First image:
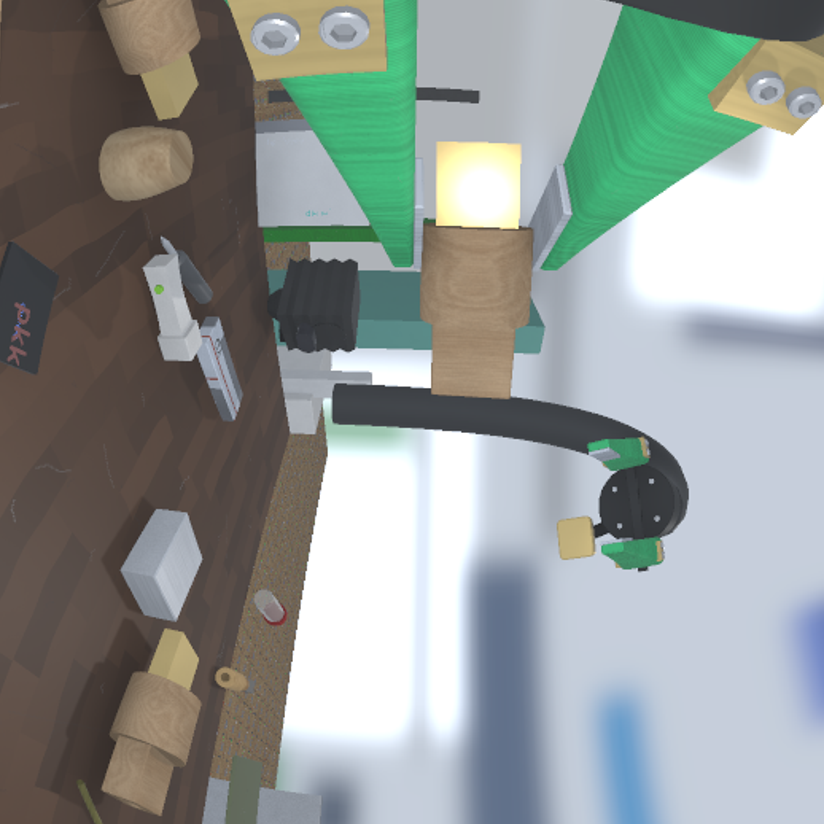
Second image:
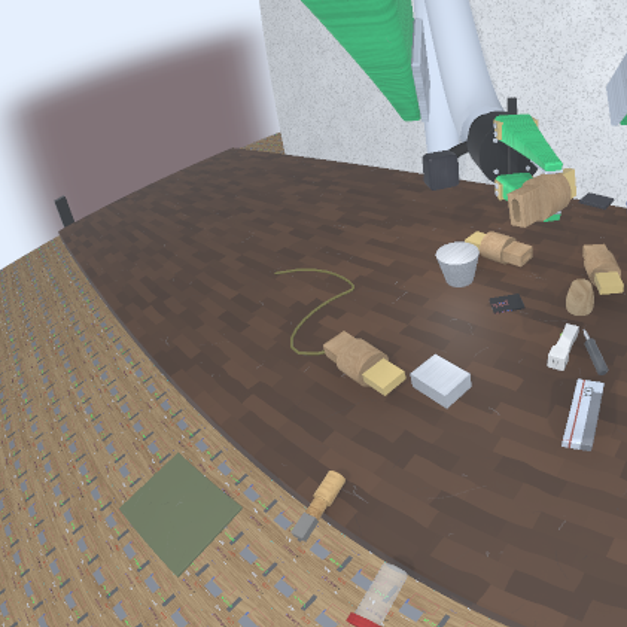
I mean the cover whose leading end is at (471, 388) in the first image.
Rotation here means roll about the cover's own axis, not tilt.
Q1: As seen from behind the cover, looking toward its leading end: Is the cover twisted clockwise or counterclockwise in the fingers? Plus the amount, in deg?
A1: clockwise, 8.7°
